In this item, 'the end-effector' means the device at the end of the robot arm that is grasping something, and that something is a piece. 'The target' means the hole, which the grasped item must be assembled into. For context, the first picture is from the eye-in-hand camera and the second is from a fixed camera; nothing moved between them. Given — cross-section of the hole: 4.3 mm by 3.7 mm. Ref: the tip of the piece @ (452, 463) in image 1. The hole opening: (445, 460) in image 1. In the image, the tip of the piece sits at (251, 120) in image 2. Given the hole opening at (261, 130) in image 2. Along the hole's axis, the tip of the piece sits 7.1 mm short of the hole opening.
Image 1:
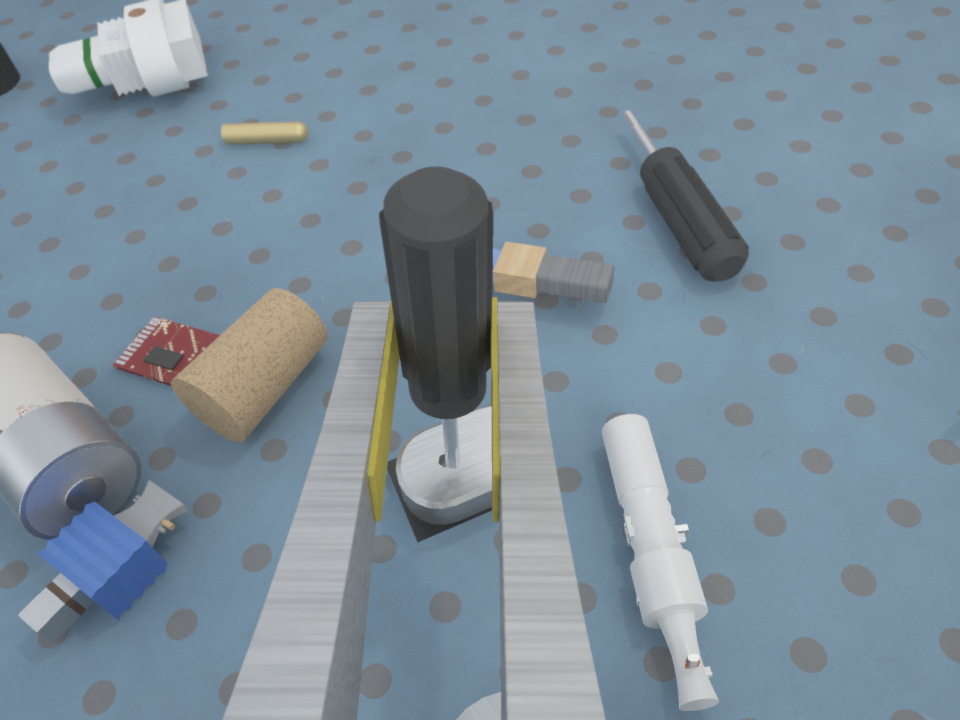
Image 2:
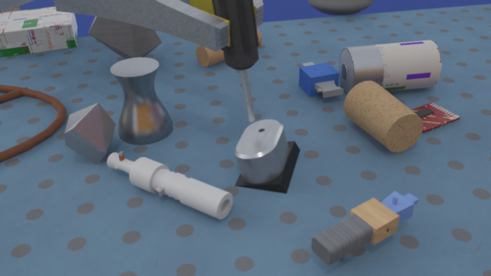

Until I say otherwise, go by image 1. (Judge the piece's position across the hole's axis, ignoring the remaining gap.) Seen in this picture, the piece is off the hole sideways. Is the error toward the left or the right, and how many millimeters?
Toward the right, 1.7 mm
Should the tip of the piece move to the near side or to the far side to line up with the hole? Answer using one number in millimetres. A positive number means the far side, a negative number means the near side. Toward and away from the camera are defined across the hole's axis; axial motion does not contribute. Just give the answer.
3.4
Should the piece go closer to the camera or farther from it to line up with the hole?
Farther
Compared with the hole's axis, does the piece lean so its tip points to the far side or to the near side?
Near side
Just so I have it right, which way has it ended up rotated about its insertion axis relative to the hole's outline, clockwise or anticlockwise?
Clockwise
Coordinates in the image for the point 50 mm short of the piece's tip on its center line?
(445, 347)
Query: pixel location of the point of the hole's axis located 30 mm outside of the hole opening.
(440, 416)
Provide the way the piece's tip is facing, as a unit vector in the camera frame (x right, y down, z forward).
[0.00, 0.58, 0.82]
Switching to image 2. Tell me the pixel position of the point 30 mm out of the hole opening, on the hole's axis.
(247, 80)
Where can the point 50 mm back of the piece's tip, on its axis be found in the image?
(237, 32)
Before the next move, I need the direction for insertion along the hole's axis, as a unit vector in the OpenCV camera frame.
[0.26, 0.85, 0.47]
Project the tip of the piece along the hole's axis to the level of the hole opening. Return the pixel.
(254, 131)
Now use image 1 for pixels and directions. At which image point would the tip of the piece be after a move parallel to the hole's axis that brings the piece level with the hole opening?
(453, 472)
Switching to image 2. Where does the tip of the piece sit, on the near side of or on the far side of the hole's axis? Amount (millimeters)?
Far side, 0.8 mm
